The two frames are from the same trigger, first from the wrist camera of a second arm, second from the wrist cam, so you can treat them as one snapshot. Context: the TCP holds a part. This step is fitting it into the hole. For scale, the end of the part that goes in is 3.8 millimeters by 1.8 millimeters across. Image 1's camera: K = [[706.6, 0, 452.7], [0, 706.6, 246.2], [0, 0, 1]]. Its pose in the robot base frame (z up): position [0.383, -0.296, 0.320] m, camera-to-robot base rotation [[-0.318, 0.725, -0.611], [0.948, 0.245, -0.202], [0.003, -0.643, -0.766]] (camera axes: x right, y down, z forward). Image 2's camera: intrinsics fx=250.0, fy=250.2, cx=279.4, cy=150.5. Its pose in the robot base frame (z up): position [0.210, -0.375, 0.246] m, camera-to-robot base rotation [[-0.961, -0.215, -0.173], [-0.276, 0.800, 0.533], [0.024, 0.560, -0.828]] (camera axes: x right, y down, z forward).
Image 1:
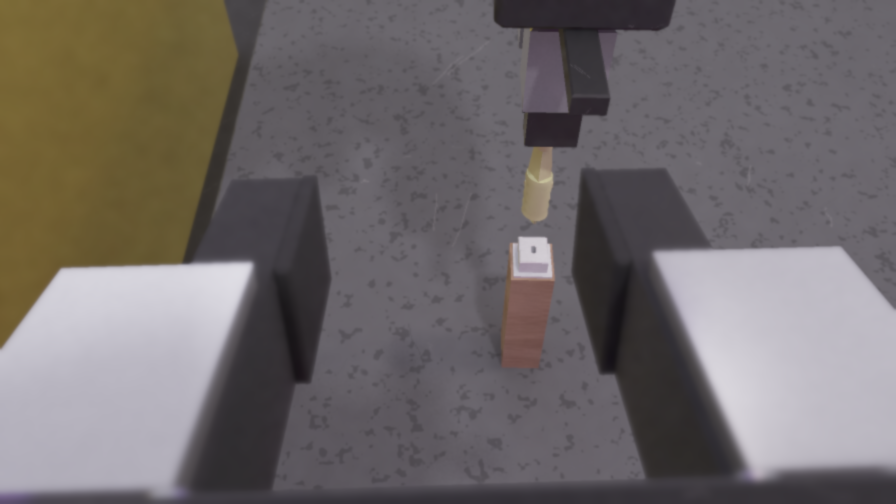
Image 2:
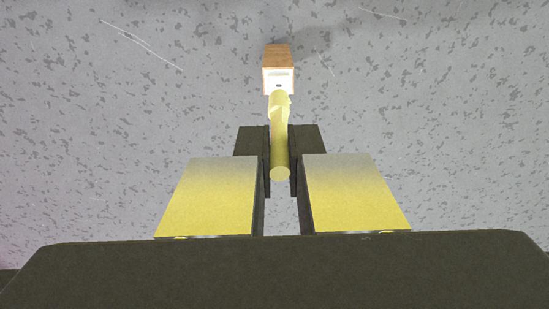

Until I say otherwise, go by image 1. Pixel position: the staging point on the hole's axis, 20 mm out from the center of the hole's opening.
[538, 217]

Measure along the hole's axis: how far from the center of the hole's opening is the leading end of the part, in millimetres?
18.4 mm

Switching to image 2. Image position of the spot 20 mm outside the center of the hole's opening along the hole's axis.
[279, 97]

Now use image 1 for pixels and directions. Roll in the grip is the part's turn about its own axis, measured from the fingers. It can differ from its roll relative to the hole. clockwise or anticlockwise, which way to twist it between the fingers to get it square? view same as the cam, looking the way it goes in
clockwise

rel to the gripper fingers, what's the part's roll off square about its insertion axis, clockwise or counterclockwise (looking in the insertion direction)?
counterclockwise

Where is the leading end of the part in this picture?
[533, 220]

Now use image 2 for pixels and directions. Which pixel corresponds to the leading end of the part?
[278, 93]

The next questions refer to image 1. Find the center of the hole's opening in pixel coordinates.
[533, 249]

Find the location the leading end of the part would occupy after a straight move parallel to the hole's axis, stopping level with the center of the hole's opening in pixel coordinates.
[529, 250]

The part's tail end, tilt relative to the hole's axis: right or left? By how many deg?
0°

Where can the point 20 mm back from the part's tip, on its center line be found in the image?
[537, 185]

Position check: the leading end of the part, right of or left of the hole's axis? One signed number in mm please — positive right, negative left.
-1.8

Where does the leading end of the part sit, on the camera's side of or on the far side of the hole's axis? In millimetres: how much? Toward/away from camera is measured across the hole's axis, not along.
0.7 mm to the camera's side

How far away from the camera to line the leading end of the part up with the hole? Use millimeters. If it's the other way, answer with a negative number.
+0.7

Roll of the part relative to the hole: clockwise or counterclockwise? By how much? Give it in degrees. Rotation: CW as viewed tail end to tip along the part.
Unclear from this view: probably between 1° counterclockwise and 36° counterclockwise. A closer look or another angle would help.

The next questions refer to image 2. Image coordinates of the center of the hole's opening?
[278, 85]

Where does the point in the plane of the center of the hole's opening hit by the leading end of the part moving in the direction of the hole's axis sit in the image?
[278, 82]
